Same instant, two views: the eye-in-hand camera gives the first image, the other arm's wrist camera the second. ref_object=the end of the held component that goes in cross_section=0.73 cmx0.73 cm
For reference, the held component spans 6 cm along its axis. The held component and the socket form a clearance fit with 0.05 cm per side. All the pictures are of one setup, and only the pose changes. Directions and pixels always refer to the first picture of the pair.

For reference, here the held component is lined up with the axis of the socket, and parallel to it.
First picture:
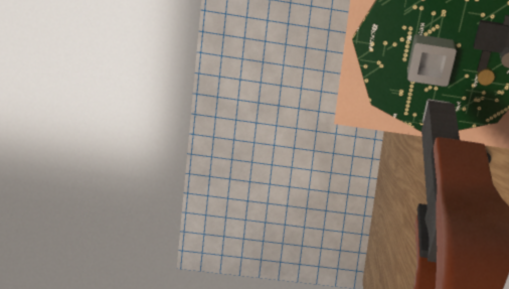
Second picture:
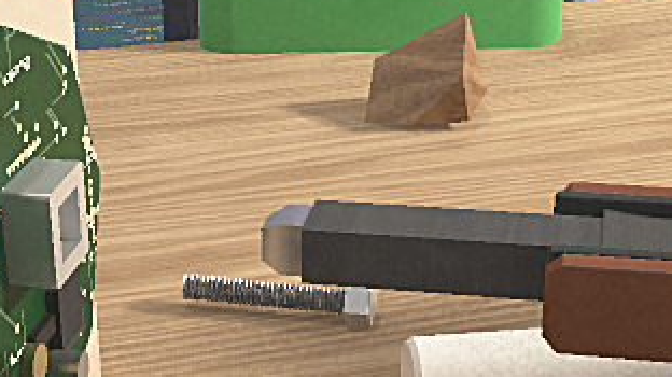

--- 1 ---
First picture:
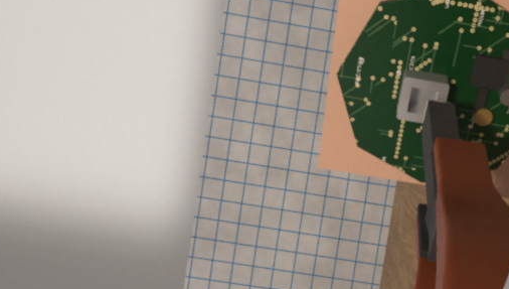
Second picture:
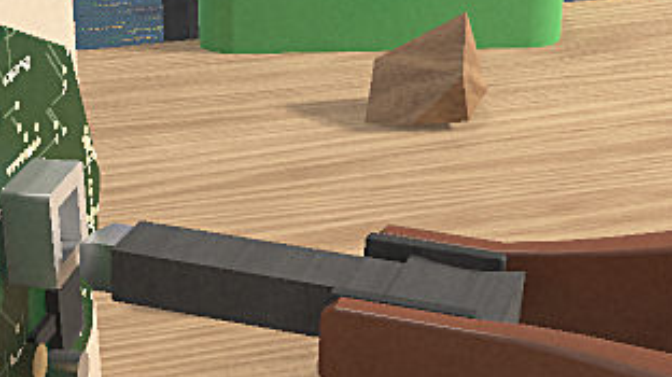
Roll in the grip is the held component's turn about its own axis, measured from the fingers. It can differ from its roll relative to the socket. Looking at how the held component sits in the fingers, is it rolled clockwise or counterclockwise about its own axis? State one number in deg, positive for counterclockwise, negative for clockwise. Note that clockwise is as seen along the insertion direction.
0
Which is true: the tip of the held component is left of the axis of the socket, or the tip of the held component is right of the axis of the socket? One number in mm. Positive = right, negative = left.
4.1
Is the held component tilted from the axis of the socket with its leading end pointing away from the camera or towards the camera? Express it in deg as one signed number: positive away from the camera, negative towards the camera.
-6
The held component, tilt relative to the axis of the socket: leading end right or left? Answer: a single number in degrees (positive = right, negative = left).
-1
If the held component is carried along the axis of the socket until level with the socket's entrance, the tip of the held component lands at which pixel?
(436, 104)
